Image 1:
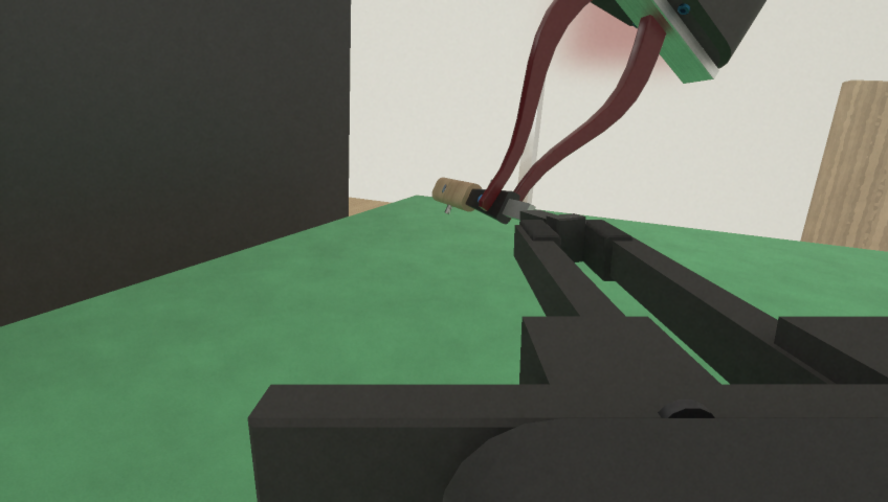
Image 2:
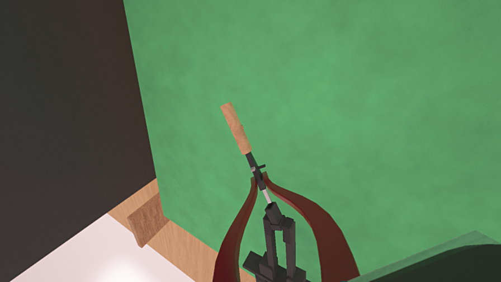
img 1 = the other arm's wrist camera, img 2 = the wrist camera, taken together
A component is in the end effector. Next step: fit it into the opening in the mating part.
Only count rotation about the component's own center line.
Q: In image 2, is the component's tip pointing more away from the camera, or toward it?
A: Away
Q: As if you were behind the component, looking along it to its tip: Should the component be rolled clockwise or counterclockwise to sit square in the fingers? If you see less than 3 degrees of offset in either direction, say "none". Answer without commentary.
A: Counterclockwise
